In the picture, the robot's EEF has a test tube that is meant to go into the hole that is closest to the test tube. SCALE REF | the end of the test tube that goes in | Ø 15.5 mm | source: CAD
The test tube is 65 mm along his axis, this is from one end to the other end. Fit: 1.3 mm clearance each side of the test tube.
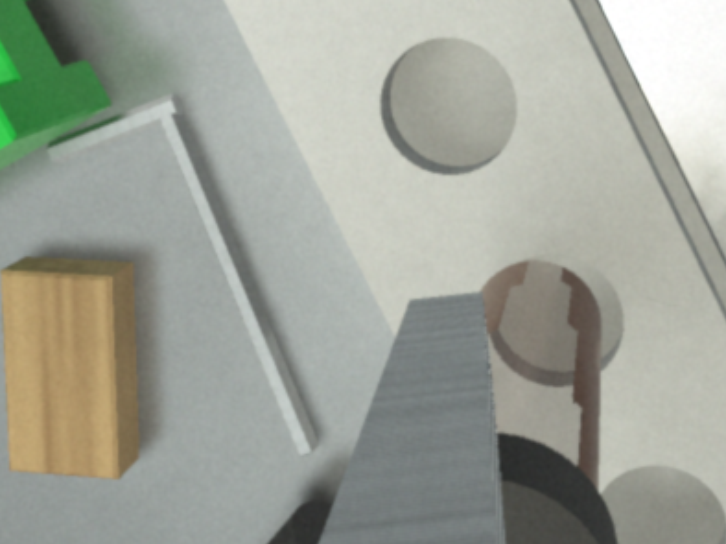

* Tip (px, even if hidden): (536, 322)
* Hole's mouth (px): (554, 320)
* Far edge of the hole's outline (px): (533, 382)
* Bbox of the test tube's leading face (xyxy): [478, 264, 595, 379]
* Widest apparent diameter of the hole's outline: 139 px
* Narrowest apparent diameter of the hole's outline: 131 px
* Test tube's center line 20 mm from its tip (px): (525, 380)
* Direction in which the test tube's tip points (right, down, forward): [0.07, -0.10, 0.99]
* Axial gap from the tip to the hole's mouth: 15 mm
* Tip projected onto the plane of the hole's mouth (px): (550, 283)
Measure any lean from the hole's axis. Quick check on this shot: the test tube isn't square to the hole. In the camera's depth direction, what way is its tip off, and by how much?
Away from the camera, 3°
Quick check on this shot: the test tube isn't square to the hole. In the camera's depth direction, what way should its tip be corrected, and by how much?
Toward the camera, 3°
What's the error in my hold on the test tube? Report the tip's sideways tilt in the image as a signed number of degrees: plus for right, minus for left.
-3°
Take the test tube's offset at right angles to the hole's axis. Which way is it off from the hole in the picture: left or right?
Left
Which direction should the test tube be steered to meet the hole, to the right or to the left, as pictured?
It should be steered to the right.
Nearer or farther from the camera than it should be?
nearer
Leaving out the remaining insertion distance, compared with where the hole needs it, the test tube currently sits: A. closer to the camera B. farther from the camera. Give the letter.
A
